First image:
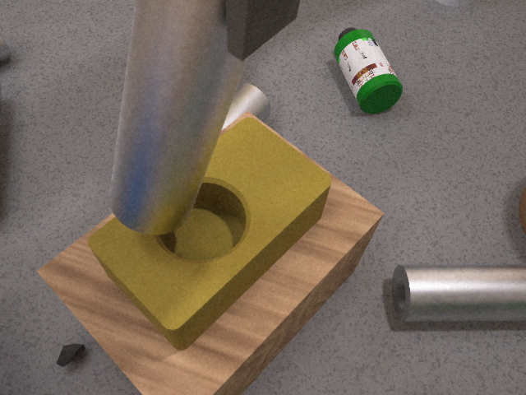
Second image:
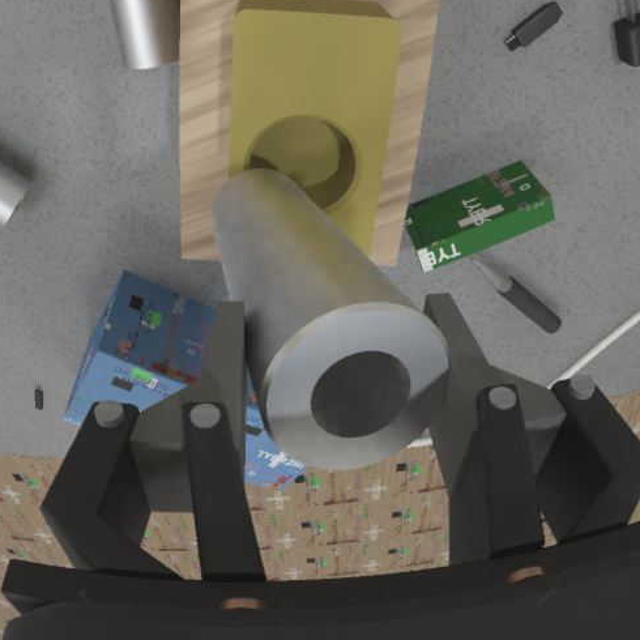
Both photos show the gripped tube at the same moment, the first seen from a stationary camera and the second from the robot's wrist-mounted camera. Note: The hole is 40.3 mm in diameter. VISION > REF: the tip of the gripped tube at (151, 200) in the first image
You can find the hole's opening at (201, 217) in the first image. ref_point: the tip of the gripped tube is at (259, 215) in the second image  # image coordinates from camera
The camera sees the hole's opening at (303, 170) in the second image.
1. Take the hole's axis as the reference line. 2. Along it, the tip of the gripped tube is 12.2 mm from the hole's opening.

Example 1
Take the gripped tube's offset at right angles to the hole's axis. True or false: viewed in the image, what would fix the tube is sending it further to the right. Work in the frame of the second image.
True

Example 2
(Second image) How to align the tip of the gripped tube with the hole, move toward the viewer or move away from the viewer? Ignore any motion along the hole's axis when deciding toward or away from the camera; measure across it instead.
toward

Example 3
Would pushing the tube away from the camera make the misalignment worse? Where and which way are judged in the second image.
Yes

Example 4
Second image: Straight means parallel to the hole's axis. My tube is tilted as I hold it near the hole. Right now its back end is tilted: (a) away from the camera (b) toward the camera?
b

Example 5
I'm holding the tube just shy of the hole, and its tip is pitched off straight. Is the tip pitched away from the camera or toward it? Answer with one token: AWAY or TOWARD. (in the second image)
AWAY

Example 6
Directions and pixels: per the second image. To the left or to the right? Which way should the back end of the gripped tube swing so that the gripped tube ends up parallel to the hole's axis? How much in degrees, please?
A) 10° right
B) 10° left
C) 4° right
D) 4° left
B

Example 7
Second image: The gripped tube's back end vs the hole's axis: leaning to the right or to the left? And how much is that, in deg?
right, 10°

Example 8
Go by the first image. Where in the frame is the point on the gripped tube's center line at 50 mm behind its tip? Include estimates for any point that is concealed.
(172, 116)

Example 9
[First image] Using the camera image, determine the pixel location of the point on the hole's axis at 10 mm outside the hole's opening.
(199, 206)

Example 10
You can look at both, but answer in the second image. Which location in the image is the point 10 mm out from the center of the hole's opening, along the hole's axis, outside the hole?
(305, 182)

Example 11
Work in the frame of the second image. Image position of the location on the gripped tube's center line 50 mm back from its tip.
(285, 261)

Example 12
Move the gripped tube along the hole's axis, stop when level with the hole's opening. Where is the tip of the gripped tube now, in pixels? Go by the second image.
(259, 199)

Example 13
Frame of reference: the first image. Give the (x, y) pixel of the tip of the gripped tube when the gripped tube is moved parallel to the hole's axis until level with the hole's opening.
(156, 214)
